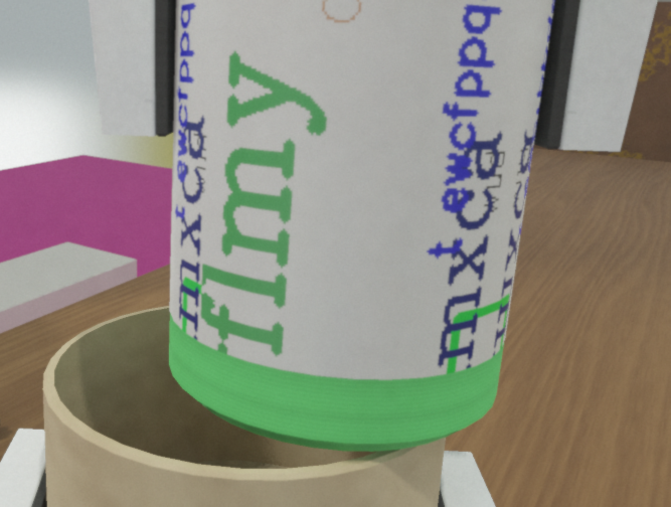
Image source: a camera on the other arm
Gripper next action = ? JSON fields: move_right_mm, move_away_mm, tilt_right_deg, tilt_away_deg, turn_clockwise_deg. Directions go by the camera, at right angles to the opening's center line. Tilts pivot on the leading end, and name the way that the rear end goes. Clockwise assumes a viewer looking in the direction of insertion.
{"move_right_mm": -10.2, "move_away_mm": 2.4, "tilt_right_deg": -1, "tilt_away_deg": 0, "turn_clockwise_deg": 0}

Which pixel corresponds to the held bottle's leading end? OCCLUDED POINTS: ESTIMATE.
(326, 376)

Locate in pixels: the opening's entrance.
(245, 365)

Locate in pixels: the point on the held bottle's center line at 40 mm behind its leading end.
(354, 36)

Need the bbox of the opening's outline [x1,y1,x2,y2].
[55, 303, 437, 468]

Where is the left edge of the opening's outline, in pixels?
(64, 352)

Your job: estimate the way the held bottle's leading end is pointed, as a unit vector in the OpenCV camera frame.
[-0.04, 0.97, 0.24]

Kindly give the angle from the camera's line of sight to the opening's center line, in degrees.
66°

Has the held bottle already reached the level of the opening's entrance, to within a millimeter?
Yes

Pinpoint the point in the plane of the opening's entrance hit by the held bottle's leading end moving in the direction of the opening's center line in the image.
(326, 379)
